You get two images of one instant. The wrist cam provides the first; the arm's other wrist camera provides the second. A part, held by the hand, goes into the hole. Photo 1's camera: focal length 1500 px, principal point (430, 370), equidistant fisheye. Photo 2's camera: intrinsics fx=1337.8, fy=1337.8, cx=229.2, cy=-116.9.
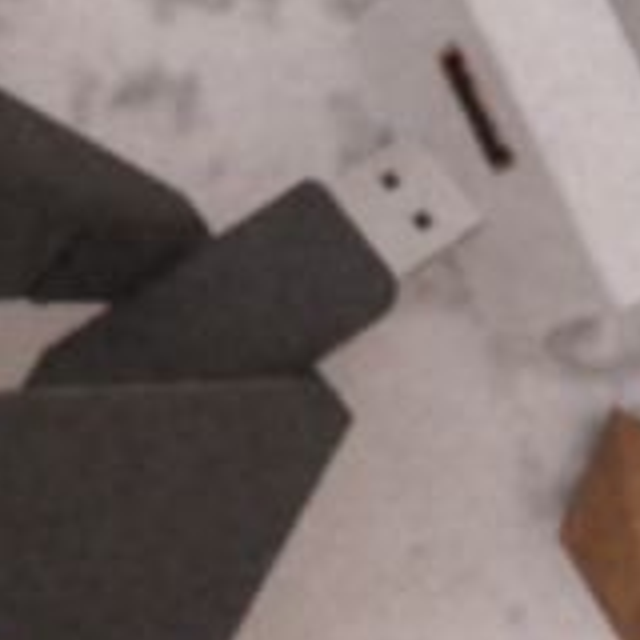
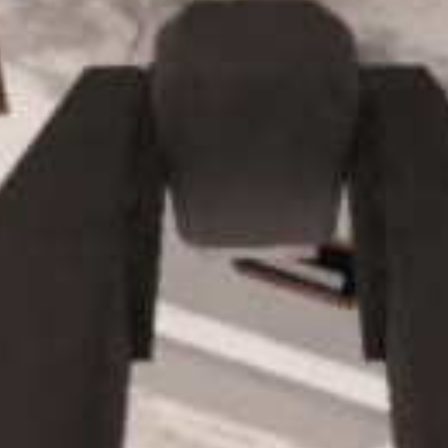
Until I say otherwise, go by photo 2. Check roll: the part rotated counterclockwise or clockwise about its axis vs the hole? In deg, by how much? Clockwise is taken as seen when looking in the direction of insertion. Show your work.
Across its leading end, its midline runs from (197, 237) to (315, 237)
Matched to the hole, that would run from (200, 220) to (313, 254)
So it's rolled about 17° counterclockwise
=> Counterclockwise, 17°

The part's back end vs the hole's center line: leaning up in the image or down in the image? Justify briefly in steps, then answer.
Leading end at (256, 237)
30 mm back along its center line: (255, 133)
If it were straight, that would be at (296, 155)
The difference has a component of 21.9 px up in the image
At about 11.88 px/mm, that's 21.9 / 11.88 = 1.8 mm
Its back end leans asin(1.8 / 30) = 3° that way, so its leading end points down in the image
=> Up
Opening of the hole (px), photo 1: (475, 108)
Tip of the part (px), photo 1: (447, 180)
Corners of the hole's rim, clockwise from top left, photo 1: (440, 60), (457, 47), (512, 158), (492, 167)
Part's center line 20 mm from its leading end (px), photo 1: (288, 286)
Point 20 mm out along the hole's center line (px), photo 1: (310, 184)
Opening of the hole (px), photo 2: (302, 259)
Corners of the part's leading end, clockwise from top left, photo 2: (198, 216), (314, 215), (316, 259), (197, 259)
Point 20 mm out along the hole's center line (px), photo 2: (332, 214)
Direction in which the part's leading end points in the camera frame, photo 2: [0.02, 0.51, 0.86]
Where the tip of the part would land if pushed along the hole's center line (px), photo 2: (249, 252)
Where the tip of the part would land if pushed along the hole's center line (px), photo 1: (503, 154)
